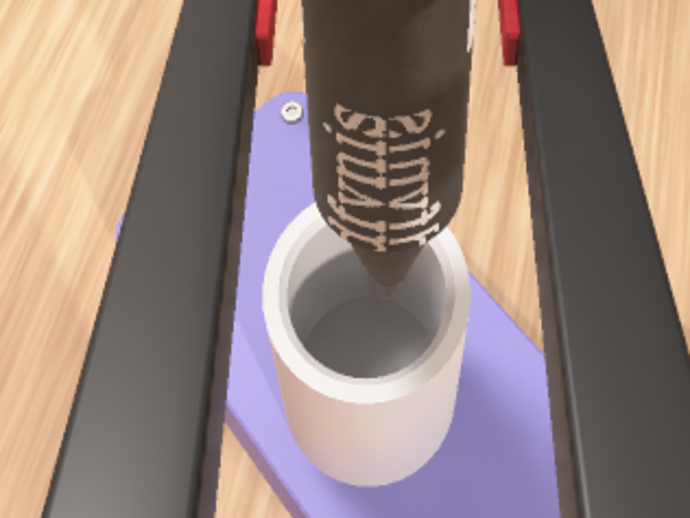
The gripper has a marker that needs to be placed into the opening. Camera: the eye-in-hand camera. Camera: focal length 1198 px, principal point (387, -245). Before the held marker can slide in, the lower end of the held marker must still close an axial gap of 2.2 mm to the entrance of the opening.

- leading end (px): (387, 291)
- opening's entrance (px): (366, 289)
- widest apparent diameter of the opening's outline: 166 px
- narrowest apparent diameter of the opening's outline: 159 px
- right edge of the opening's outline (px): (446, 287)
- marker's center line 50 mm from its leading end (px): (387, 63)
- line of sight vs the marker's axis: 27.3 degrees
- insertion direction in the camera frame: [0.00, 0.68, 0.73]
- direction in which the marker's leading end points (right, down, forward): [0.00, 0.78, 0.62]
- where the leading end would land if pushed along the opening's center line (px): (387, 297)
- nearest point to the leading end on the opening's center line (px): (366, 283)
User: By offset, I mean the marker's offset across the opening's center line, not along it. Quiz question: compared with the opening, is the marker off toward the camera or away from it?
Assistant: Toward it
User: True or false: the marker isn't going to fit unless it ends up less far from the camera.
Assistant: False
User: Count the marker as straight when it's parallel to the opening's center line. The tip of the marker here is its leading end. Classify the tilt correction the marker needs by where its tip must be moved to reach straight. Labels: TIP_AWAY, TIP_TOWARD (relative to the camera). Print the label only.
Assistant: TIP_AWAY
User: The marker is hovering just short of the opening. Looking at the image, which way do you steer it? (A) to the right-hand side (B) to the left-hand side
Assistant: B
